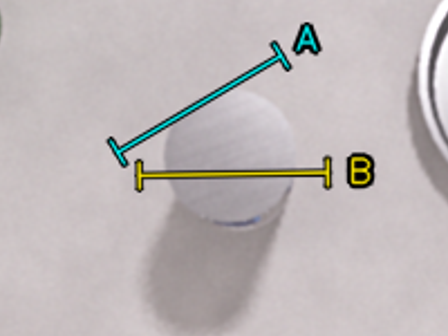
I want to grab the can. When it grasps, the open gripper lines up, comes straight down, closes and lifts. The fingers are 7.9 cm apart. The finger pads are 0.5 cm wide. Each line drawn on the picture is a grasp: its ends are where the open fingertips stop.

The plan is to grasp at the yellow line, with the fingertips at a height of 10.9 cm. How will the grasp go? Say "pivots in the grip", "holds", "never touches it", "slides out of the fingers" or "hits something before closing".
holds
